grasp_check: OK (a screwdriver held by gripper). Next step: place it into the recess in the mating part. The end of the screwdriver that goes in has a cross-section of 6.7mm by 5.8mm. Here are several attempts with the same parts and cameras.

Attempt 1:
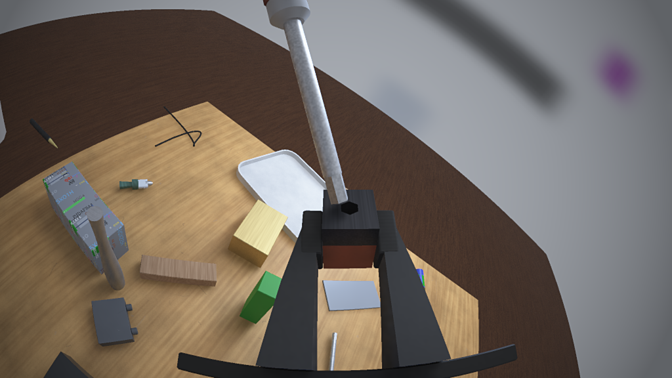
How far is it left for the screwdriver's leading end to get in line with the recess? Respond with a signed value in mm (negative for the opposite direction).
-3.5
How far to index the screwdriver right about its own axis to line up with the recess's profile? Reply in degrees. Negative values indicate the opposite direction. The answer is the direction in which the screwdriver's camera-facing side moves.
4
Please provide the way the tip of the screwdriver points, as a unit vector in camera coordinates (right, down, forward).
[0.26, 0.96, 0.14]

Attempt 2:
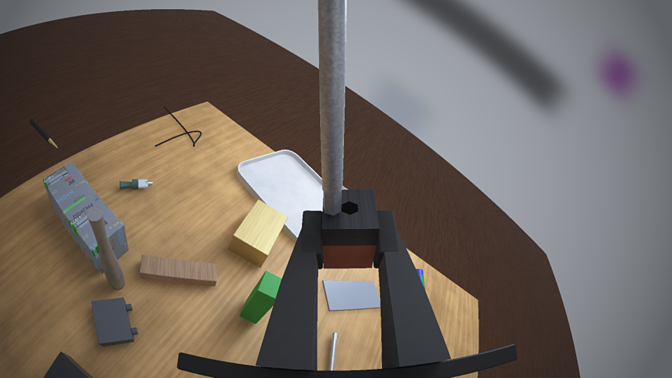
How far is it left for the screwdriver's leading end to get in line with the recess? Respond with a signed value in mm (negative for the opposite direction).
-6.1
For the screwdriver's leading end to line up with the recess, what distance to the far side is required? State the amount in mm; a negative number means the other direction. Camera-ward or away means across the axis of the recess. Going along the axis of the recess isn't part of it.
1.7
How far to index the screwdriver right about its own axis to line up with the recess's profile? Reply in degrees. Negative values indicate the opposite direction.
-9
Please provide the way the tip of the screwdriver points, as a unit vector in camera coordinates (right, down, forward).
[0.00, 0.77, 0.63]

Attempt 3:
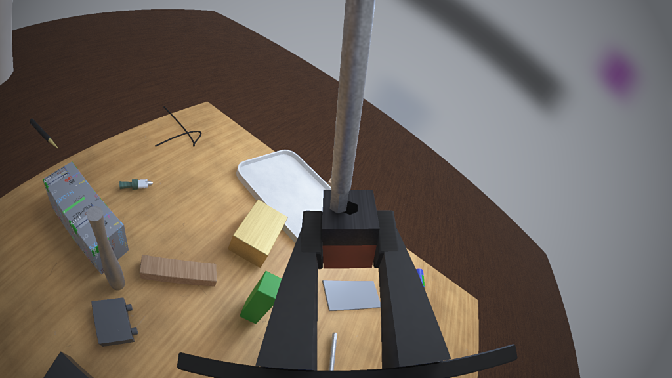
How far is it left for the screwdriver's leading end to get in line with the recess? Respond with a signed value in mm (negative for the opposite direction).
-4.0
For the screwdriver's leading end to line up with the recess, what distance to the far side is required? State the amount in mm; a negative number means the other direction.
0.3
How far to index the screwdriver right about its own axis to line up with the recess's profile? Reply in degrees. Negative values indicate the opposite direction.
7
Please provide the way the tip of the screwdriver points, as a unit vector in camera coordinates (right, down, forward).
[-0.06, 0.73, 0.68]

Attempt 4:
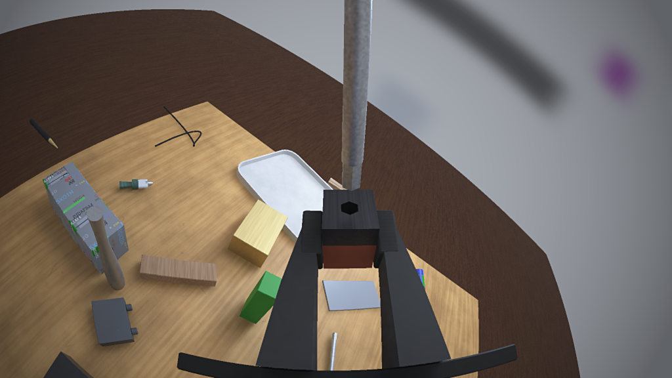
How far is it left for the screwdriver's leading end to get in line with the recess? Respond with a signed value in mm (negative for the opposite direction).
0.0
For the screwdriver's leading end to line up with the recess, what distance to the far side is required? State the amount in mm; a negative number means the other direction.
0.0
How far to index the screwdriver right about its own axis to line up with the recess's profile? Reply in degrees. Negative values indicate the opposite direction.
0
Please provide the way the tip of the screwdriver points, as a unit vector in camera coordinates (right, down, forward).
[0.00, 0.77, 0.63]
